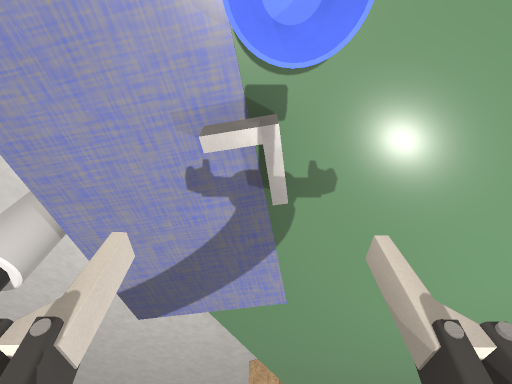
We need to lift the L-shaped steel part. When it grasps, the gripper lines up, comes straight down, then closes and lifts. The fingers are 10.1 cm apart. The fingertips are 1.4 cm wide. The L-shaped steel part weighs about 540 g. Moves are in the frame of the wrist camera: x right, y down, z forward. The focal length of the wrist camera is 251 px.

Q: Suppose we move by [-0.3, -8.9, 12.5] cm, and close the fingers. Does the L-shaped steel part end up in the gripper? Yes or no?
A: No

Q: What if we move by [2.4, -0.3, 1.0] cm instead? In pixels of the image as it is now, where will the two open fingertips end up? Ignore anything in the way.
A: [193, 233] and [410, 235]

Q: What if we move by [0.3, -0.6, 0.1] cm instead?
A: [139, 230] and [374, 233]
